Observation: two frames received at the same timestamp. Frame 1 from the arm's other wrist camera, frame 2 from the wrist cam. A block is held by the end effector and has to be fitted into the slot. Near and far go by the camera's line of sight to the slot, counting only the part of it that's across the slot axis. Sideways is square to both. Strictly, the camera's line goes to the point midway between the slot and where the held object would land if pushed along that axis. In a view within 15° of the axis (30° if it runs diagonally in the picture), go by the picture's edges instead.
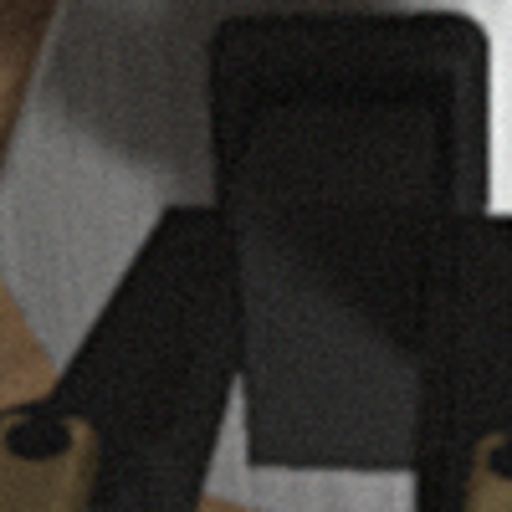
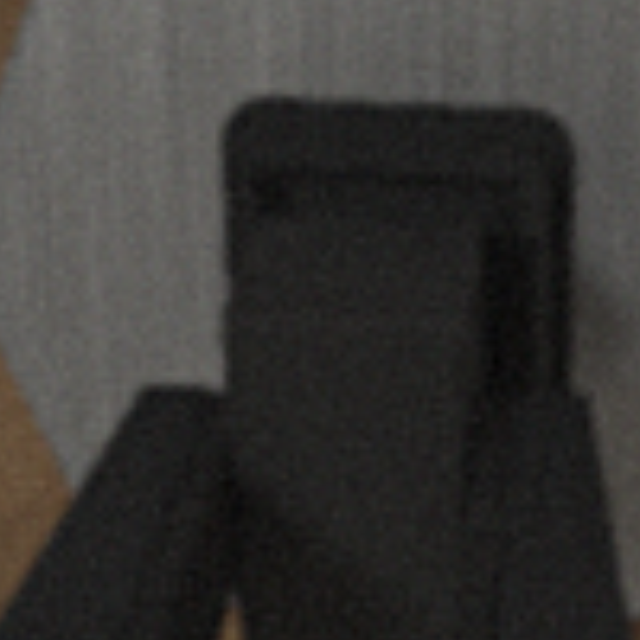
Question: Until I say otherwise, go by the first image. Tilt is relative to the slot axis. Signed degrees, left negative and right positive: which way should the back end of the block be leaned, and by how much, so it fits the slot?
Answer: +6°
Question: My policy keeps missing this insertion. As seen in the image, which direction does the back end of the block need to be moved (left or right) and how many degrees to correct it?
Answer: Right, 6 degrees
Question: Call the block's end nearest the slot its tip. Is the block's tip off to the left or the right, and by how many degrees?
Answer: The right, 6°
